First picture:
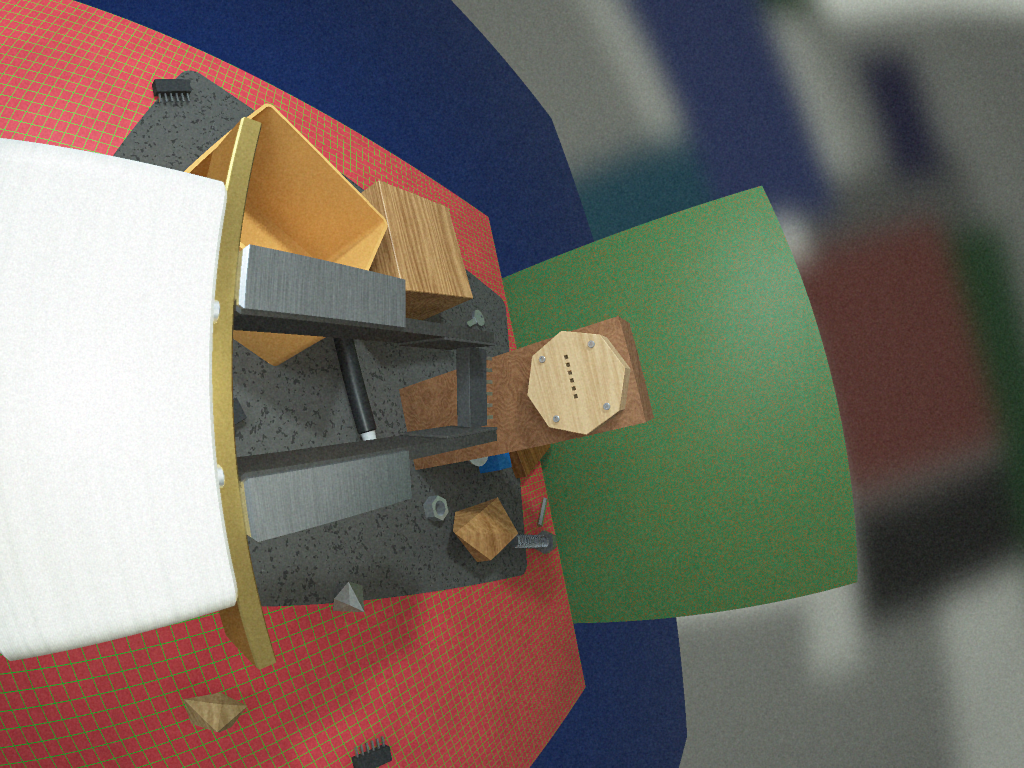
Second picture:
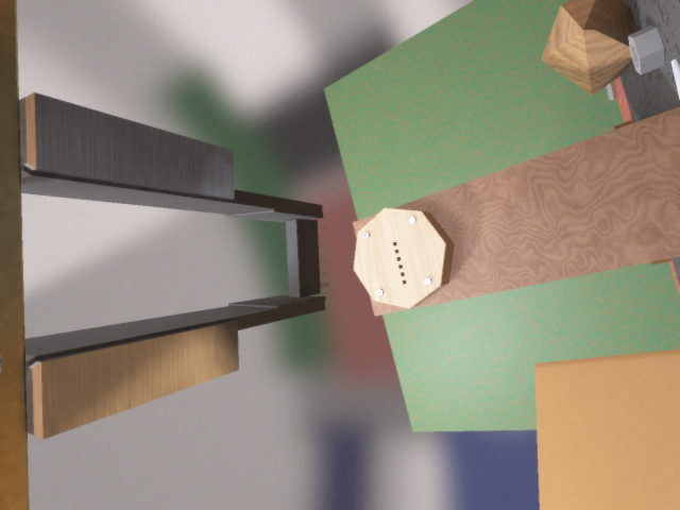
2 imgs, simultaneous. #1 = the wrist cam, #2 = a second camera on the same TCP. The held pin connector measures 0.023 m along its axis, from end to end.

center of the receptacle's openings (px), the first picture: (570, 376)
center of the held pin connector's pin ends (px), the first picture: (490, 387)
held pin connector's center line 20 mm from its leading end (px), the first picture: (466, 387)
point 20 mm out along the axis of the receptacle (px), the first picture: (558, 376)
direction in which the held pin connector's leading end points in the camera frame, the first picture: [0.44, 0.02, 0.90]
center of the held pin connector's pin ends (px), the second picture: (326, 256)
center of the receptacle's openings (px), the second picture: (399, 262)
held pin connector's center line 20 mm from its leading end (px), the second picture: (296, 258)
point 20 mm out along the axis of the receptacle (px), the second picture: (385, 263)
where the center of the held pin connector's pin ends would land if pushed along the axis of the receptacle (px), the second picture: (406, 252)
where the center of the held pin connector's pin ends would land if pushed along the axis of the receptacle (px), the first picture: (563, 386)

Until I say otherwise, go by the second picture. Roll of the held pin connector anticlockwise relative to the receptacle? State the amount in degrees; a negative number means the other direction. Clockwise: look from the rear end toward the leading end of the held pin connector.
-13

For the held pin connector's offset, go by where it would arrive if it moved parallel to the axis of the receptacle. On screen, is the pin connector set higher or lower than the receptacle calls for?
higher

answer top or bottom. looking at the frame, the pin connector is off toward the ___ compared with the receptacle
top

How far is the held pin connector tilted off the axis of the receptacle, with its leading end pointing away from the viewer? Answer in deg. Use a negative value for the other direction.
-2

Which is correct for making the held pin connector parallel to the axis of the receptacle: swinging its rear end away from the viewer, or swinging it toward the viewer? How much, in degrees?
toward, 2°

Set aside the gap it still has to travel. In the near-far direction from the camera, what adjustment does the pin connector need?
Move it farther from the camera.

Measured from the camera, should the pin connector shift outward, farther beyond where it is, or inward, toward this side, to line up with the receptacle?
Outward
